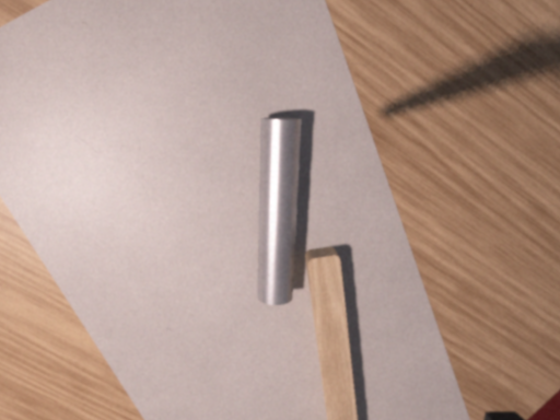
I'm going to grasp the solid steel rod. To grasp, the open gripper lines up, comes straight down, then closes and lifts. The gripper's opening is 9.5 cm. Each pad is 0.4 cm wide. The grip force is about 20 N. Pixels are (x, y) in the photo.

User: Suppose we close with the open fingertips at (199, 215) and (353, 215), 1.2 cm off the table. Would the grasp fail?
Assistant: No.
